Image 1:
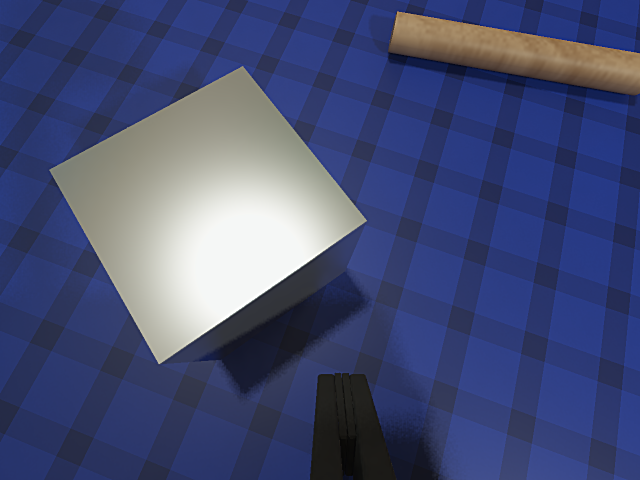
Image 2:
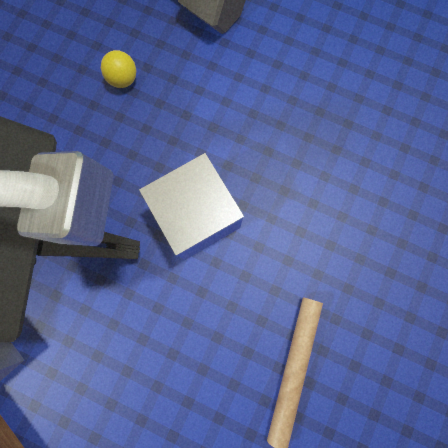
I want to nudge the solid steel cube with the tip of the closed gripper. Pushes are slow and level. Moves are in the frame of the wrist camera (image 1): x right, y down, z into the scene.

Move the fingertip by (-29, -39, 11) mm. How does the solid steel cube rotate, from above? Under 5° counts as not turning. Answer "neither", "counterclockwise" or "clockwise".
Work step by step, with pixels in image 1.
The push goes from (340, 390) to (256, 266).
In image 1, it goes mostly up.
The center of mass is at (230, 231). Projected to the push's height, it's at (239, 246).
The push's line passes through the center of mass.
Pushing up, through the center of mass, slides it with almost no turn.
Answer: neither
